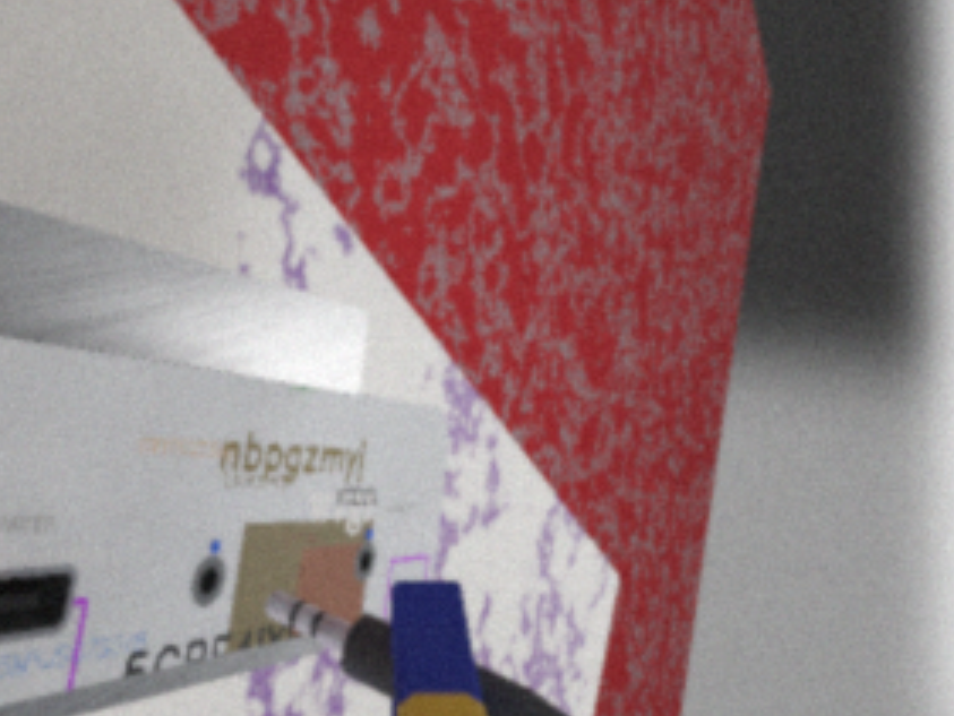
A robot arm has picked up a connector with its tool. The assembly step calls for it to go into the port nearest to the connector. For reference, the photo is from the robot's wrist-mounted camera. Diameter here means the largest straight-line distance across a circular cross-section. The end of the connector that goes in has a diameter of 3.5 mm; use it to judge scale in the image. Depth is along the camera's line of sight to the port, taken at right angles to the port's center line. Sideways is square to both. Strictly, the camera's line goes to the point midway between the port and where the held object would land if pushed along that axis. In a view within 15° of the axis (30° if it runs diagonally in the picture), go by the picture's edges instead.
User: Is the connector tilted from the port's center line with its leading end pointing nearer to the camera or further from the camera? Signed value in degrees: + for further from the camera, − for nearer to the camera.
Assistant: -6
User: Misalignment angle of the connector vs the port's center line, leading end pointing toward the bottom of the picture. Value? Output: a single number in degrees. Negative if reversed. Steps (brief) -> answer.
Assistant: Leading end at [271, 601]
30 mm back along its center line: [470, 699]
If it were straight, that would be at [469, 665]
The difference has a component of 33.1 px toward the bottom of the picture
At about 9.43 px/mm, that's 33.1 / 9.43 = 3.5 mm
Its back end leans asin(3.5 / 30) = 7° that way, so its leading end points toward the top of the picture
Answer: -7
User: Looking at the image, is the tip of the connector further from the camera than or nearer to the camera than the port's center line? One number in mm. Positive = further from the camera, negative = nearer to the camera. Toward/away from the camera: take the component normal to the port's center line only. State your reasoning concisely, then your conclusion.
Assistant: Leading end at [271, 601], port at [208, 580]
Gap along the axis ≈ 11.9 mm
Pushed straight in, it lands at [208, 581]
Its miss has a component of 0.5 px nearer to the camera
Scale that way ≈ 4.46 px/mm
Offset = 0.5 / 4.46 = 0.1 mm
Answer: -0.1
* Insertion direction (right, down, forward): [-0.82, 0.00, 0.57]
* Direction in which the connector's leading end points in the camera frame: [-0.83, -0.15, 0.53]
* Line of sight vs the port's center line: 50°
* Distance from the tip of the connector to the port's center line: 0.1 mm
